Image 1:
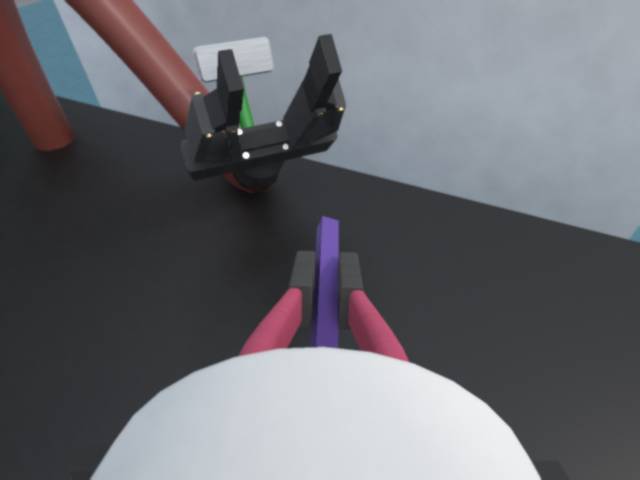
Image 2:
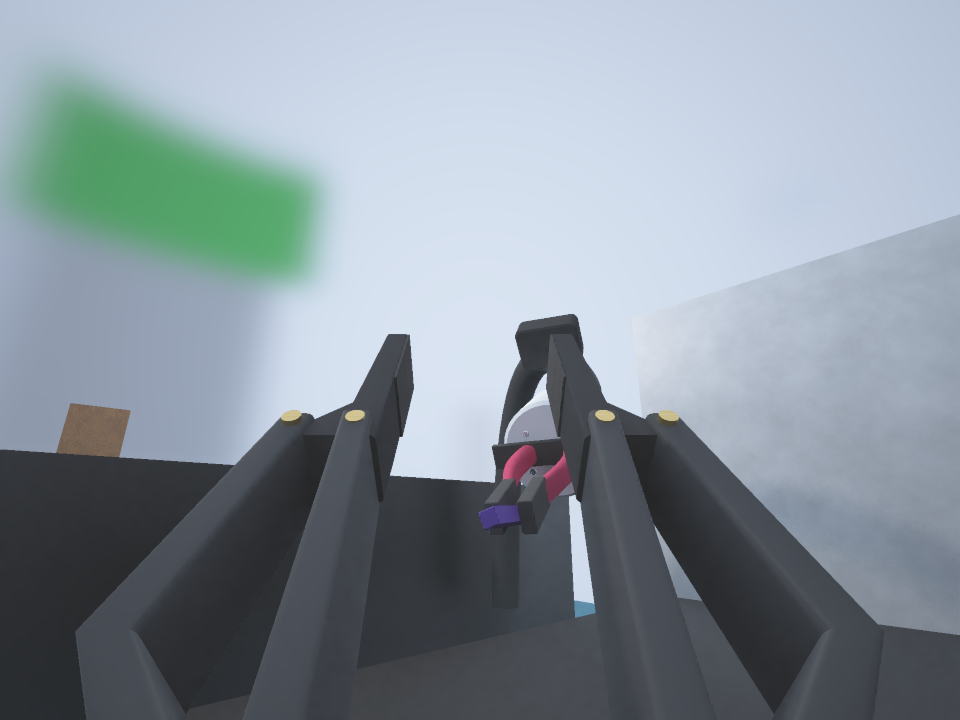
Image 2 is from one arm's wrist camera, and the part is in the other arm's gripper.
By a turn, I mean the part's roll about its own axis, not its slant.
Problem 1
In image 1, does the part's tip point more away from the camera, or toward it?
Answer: away
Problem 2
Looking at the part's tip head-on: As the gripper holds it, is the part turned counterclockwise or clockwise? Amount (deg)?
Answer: 19° counterclockwise
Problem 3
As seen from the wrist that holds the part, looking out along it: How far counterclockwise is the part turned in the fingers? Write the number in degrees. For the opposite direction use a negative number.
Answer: -19
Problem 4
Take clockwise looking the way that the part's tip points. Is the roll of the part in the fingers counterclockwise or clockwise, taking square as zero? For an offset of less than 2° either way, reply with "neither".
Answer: clockwise
